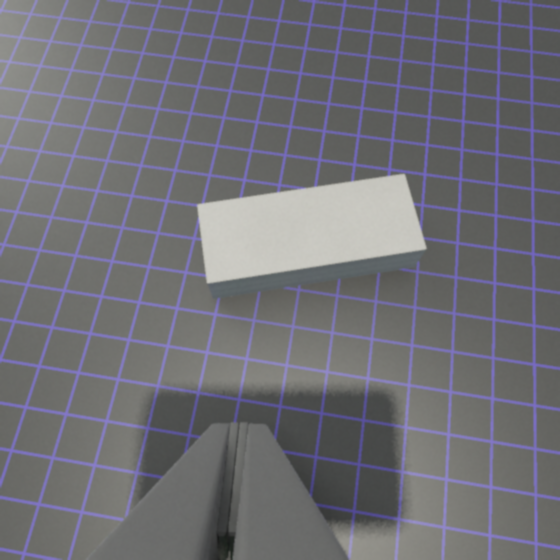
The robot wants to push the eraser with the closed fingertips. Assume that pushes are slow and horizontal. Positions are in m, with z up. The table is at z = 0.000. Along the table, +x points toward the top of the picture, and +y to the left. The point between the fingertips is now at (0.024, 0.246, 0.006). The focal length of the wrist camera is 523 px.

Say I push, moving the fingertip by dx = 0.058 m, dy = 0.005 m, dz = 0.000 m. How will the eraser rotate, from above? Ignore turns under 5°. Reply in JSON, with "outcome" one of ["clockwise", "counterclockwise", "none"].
{"outcome": "clockwise"}
